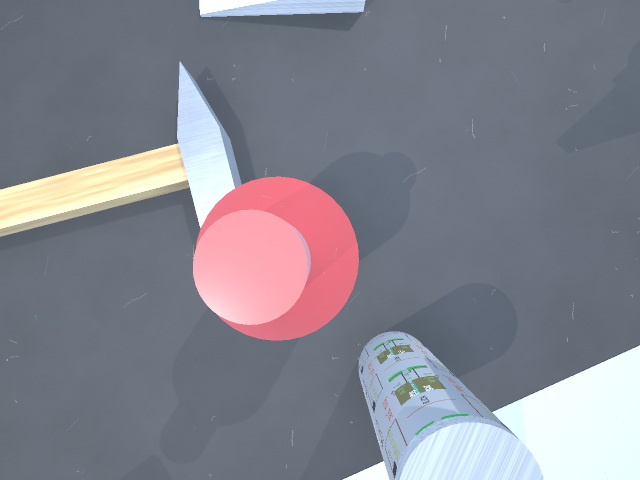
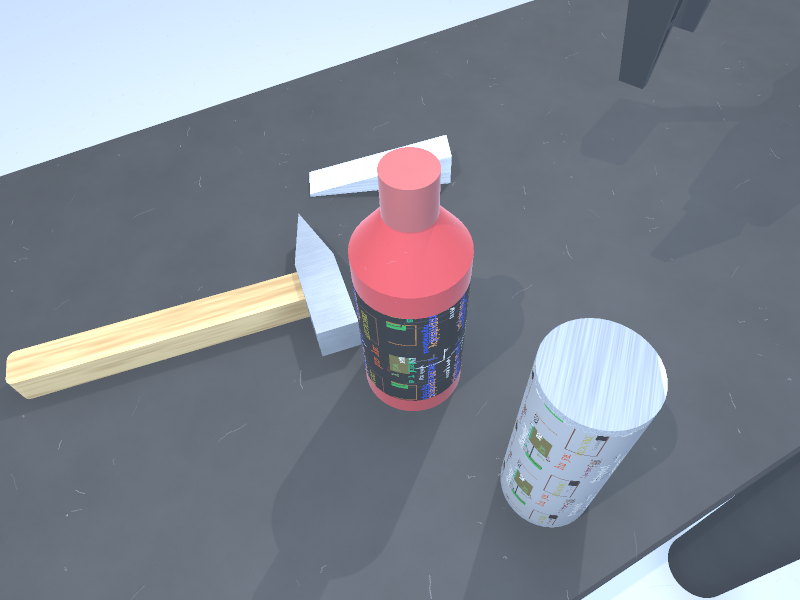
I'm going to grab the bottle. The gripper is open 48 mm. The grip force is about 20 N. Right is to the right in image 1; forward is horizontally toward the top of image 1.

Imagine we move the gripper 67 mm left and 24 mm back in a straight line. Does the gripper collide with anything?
No
